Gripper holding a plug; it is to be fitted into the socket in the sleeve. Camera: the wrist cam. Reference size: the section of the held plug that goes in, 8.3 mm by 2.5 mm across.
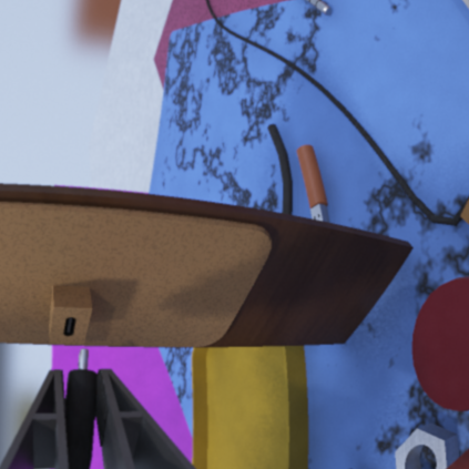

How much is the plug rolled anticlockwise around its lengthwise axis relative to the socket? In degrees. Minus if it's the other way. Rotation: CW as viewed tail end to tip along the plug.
4
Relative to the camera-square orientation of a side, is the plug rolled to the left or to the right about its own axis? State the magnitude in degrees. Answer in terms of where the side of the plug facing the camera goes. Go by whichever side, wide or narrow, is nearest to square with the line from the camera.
Right, 4°
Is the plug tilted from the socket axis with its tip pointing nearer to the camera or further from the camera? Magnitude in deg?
Nearer, 17°
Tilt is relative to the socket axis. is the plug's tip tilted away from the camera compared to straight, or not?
no
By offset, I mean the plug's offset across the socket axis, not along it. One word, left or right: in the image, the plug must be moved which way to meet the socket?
left
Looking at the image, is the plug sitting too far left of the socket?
No
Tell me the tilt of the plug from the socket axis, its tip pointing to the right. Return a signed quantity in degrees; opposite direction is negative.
8
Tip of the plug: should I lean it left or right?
Left.
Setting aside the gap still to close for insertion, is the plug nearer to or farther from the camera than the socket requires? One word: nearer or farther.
farther
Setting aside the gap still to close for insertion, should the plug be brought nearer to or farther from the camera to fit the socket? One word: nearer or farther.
nearer
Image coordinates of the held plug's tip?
[83, 352]
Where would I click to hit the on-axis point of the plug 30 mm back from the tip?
[75, 454]
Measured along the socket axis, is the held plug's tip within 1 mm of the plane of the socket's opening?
No
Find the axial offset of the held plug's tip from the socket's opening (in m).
0.0080 m
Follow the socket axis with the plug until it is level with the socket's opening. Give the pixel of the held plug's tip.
[81, 332]
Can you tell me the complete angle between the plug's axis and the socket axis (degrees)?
19°
